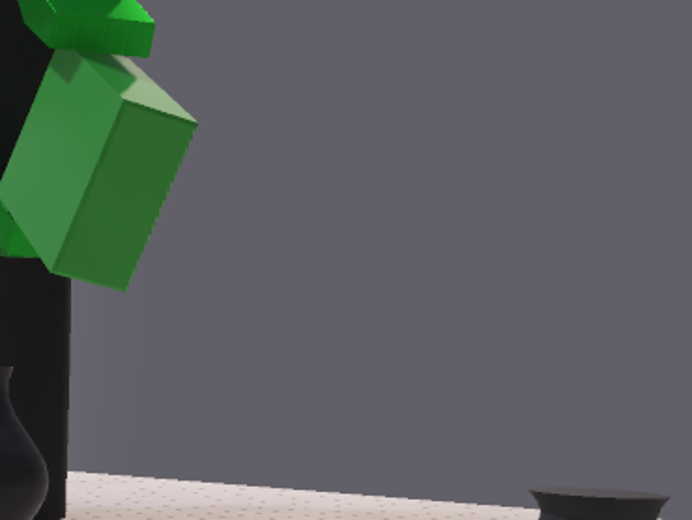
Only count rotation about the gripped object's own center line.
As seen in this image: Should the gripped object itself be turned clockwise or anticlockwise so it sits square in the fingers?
Anticlockwise

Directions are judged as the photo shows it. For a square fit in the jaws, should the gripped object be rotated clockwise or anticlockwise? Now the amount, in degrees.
11.7 degrees anticlockwise

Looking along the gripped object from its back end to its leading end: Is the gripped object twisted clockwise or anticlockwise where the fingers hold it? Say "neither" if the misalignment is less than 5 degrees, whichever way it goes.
Anticlockwise
